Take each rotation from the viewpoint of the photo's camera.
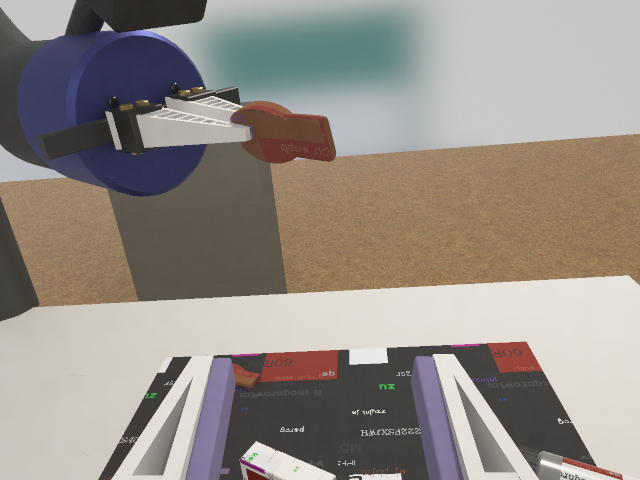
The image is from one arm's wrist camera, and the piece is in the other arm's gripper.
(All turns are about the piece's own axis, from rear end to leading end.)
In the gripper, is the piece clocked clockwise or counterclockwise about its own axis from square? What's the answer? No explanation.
Counterclockwise
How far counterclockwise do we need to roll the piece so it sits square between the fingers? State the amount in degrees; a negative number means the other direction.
-14
